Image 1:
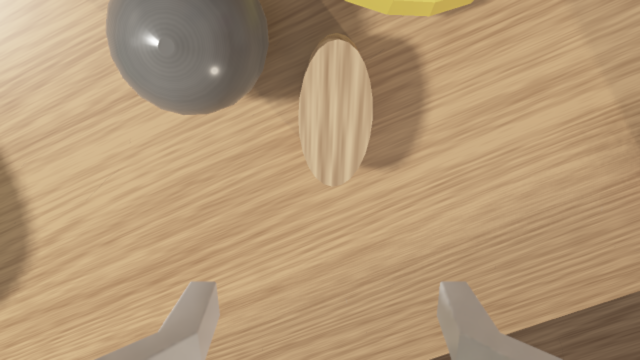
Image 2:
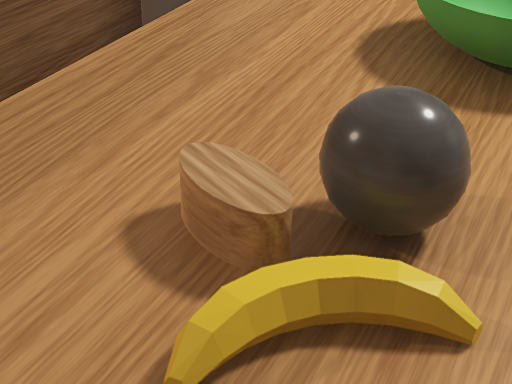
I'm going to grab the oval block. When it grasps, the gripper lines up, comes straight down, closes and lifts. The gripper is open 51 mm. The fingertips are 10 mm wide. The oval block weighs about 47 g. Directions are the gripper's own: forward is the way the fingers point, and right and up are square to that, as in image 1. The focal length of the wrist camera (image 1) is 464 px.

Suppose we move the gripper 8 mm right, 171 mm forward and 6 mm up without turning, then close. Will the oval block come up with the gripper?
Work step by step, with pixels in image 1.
Open fingertips: [296, 103] and [386, 102]
Their height above the table: 7 mm
Way in: clear.
The fingers overlap it by 26 mm from their tips.
Width at the pads: 38 mm
Once gripped, the pads press on it head-on.
Weight: about 47 g
Center of mass: [334, 109], 2 mm horizontally from the middle of where it's gripped
The pads can hold that.
Answer: Yes.

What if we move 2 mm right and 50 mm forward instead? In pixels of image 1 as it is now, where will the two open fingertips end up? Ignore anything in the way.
[255, 205] and [409, 204]

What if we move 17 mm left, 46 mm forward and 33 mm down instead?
[206, 294] and [351, 294]
